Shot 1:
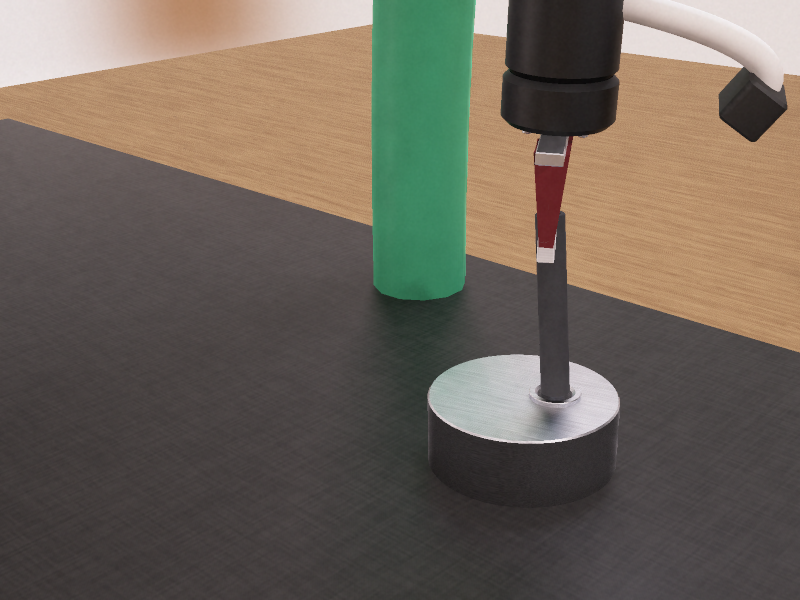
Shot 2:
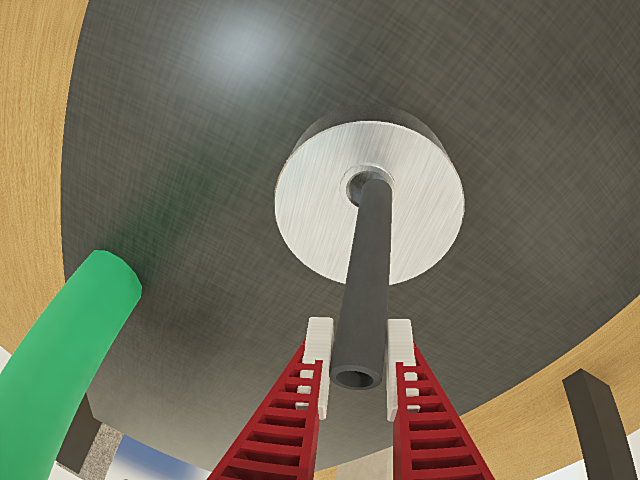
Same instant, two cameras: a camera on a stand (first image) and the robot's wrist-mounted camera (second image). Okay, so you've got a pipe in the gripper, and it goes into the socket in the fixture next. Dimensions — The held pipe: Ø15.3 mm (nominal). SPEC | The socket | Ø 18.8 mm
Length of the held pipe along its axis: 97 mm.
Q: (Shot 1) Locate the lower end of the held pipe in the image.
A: [555, 391]
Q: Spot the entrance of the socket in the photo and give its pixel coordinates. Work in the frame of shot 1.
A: [555, 391]
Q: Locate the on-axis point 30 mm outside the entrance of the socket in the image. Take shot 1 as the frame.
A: [557, 340]
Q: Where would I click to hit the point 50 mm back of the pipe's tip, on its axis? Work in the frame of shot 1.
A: [552, 301]
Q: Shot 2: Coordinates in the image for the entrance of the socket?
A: [367, 190]
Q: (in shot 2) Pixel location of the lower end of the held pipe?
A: [376, 192]
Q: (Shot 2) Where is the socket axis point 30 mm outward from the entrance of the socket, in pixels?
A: [366, 223]
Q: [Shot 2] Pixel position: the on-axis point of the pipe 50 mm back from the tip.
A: [369, 264]
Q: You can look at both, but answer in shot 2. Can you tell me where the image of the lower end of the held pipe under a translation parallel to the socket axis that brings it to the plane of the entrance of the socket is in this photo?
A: [376, 190]
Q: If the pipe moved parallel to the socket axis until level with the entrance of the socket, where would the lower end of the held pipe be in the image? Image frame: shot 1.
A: [555, 395]
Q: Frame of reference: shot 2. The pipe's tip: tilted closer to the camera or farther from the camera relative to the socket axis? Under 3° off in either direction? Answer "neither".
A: Closer
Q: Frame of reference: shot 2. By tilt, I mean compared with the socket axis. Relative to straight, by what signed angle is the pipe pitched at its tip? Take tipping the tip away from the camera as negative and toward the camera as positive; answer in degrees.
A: +3.9°
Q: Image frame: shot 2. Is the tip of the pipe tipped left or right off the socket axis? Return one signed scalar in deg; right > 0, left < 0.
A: 3.7
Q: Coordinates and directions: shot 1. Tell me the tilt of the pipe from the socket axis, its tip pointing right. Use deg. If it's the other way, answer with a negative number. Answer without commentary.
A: 3.9
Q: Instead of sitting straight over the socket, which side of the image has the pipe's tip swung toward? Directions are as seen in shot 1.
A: Right
